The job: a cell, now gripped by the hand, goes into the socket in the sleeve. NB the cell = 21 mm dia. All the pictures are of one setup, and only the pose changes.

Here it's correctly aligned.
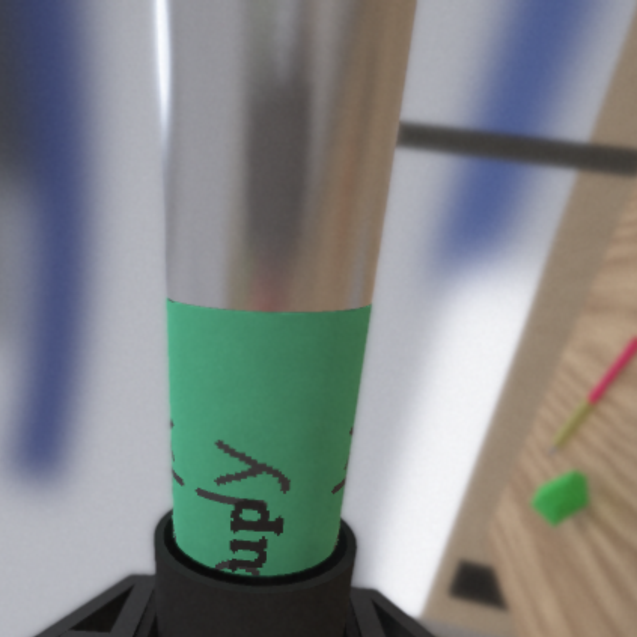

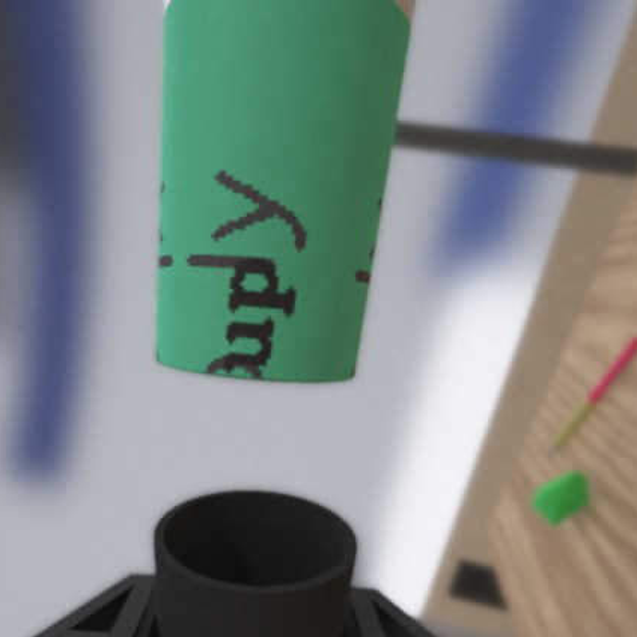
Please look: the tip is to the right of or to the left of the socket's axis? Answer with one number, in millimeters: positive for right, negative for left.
-1
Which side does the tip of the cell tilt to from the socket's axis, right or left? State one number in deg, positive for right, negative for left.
-2.6
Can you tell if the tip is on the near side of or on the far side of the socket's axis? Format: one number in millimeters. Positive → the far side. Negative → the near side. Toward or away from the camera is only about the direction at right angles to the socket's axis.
-2
